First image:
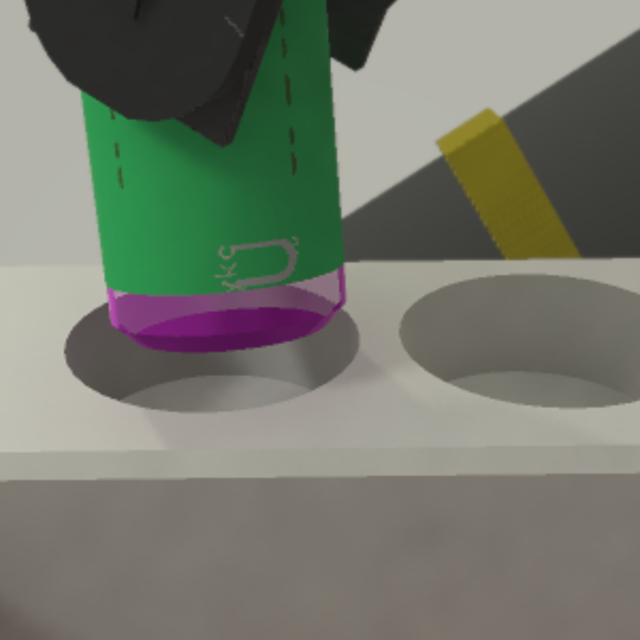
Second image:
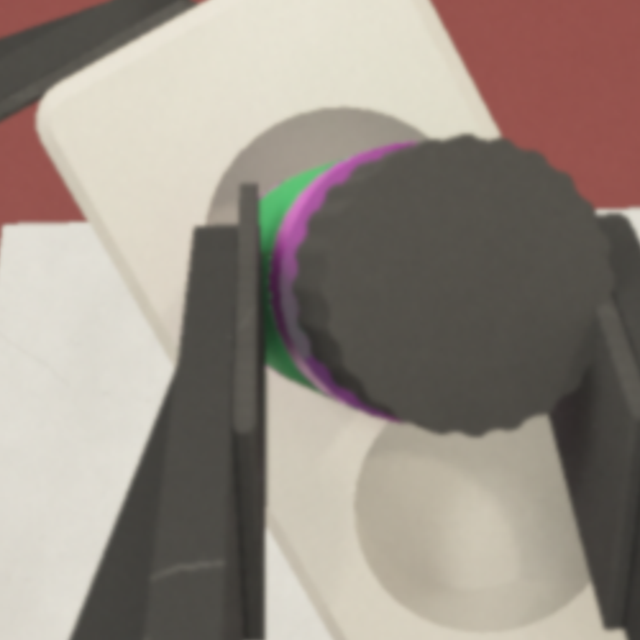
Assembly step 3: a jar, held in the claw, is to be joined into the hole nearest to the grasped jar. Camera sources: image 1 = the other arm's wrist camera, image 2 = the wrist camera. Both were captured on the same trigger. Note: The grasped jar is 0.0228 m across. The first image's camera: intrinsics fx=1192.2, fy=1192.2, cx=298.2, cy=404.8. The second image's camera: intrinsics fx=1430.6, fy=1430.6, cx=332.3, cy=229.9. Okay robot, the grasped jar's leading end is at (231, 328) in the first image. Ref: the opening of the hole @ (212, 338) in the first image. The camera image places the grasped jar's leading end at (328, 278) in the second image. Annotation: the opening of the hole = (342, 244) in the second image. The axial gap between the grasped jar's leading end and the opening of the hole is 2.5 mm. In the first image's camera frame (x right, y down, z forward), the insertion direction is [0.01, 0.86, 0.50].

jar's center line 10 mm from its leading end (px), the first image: (220, 225)
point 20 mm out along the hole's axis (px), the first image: (202, 143)
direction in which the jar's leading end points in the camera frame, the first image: [0.08, 0.96, 0.28]
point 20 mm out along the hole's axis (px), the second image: (350, 280)
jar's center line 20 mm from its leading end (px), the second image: (373, 280)
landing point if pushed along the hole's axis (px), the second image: (327, 274)
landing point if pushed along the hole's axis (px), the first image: (232, 351)
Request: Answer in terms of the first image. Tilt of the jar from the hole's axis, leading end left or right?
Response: right
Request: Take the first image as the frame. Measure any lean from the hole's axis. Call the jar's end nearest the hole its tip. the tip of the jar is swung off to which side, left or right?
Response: right
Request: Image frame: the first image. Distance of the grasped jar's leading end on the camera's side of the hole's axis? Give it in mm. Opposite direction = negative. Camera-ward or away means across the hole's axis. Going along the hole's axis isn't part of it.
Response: 3.0
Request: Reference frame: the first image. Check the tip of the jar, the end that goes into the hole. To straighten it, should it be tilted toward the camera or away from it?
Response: Away from it
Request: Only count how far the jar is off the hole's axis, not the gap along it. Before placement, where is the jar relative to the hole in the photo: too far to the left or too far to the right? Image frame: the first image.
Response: It's too far to the right.
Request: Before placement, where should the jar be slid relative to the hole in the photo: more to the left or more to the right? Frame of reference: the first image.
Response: It should be slid more to the left.
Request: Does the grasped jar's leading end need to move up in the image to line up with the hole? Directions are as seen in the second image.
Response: yes
